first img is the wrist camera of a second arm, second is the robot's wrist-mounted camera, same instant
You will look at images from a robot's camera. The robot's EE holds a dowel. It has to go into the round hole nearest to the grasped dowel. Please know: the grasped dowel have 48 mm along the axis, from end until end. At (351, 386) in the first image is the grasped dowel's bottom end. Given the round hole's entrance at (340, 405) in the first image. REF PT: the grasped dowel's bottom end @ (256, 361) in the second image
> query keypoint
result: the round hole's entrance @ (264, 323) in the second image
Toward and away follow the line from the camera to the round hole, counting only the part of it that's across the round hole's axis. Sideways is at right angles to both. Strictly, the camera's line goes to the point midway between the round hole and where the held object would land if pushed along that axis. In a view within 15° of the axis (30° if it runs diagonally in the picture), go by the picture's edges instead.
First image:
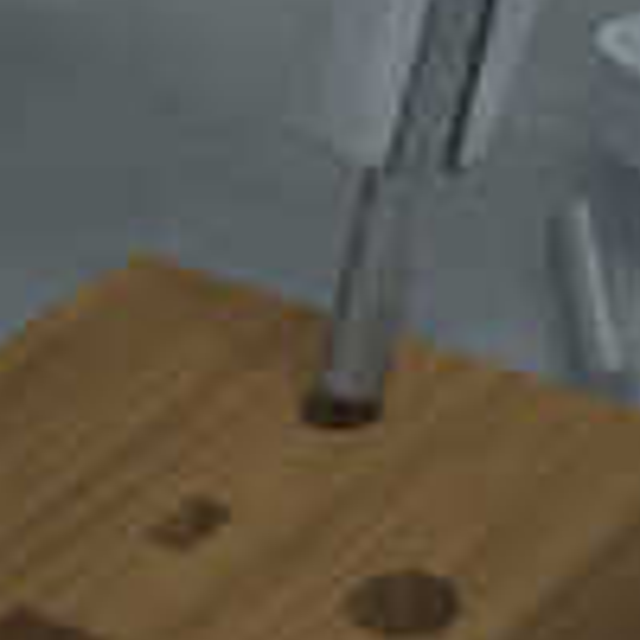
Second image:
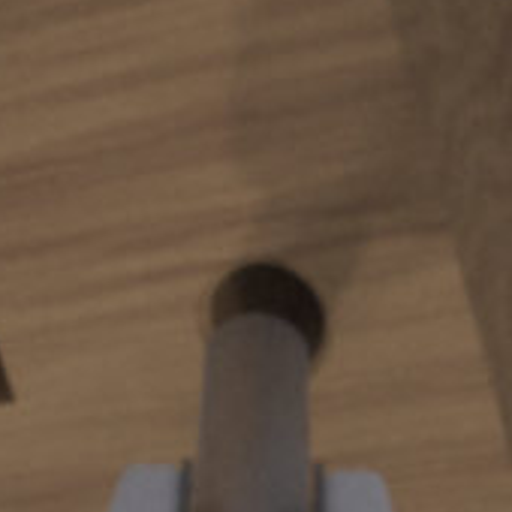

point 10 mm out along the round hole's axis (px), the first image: (336, 329)
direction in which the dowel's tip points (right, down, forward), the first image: [-0.19, 0.87, 0.45]
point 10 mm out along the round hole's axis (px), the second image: (220, 376)
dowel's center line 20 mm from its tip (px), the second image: (252, 489)
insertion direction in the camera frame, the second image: [0.33, -0.48, 0.82]
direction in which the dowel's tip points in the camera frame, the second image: [0.02, -0.52, 0.85]
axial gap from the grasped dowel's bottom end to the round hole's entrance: 3 mm
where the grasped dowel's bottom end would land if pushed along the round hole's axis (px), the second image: (269, 345)
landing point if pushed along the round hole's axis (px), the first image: (352, 409)
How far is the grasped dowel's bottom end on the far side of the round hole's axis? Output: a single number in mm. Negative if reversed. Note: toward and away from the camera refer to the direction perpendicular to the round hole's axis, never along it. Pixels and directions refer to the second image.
1
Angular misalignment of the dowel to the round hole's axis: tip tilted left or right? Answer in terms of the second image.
left
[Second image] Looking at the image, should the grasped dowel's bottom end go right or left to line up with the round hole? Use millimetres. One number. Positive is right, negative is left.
-1
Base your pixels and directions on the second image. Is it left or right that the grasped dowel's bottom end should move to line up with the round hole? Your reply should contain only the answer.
left
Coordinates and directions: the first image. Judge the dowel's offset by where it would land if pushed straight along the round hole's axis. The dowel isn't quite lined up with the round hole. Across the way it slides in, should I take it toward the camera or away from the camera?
away
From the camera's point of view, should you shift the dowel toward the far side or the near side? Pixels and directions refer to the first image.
The far side
